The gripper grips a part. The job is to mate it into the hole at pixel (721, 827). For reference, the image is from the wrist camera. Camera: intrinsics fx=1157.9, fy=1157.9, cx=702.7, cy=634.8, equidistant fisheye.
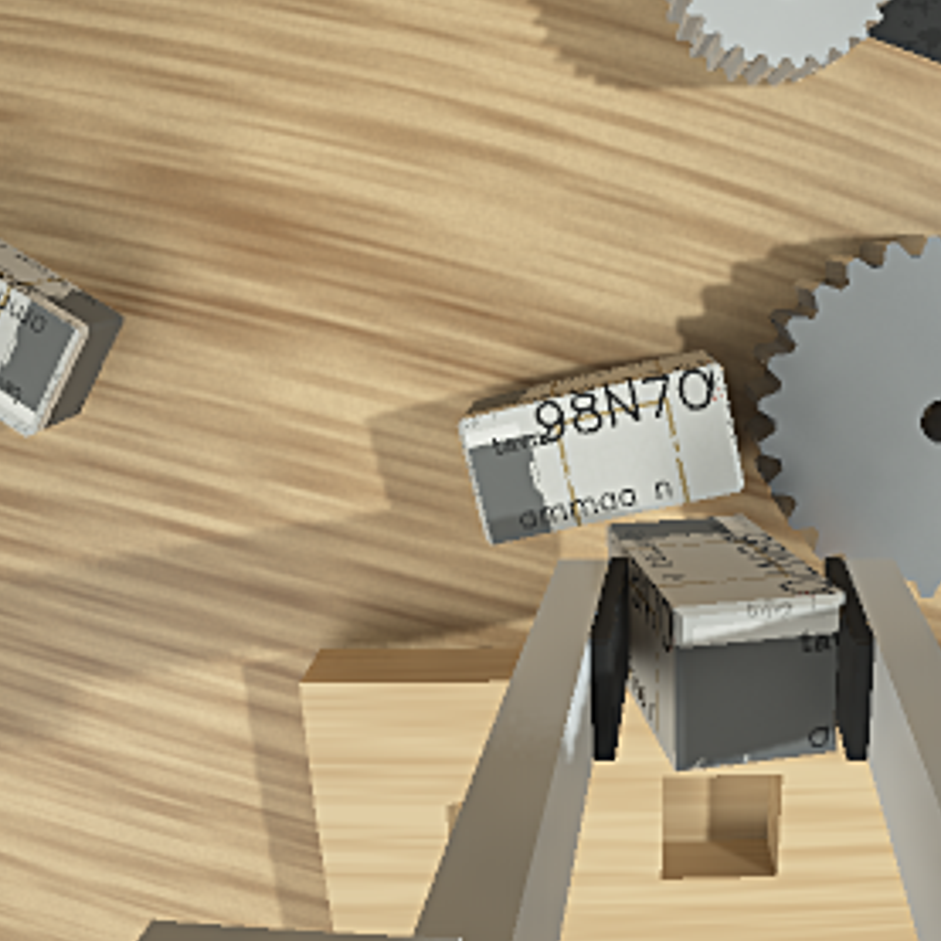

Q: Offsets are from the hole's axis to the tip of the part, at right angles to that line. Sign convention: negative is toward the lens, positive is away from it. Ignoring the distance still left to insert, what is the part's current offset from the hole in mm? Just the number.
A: -40.8
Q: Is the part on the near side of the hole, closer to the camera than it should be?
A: Yes
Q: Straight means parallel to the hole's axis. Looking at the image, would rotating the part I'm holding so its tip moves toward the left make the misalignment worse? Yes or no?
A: Yes
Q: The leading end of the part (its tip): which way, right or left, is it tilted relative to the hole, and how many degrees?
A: Left, 10.4°
